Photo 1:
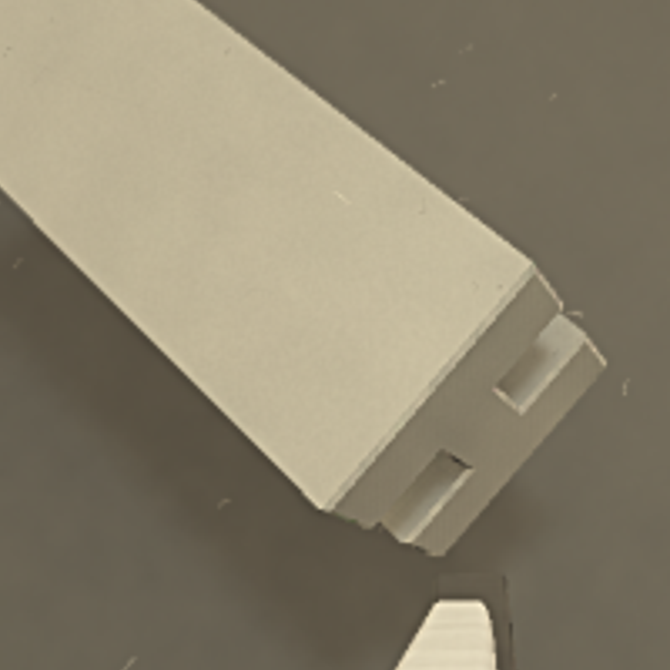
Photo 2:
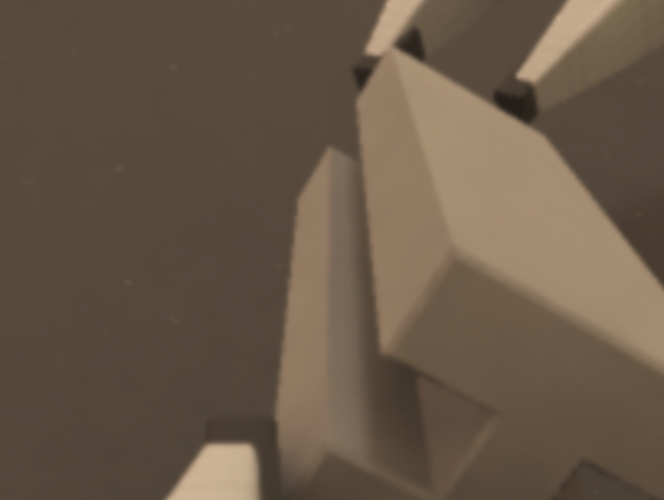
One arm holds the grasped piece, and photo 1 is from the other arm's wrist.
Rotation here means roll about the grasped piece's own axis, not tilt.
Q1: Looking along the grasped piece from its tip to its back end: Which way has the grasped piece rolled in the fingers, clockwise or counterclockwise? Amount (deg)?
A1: 30° counterclockwise

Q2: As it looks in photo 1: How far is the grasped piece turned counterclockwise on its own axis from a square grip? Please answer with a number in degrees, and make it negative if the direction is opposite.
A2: 30
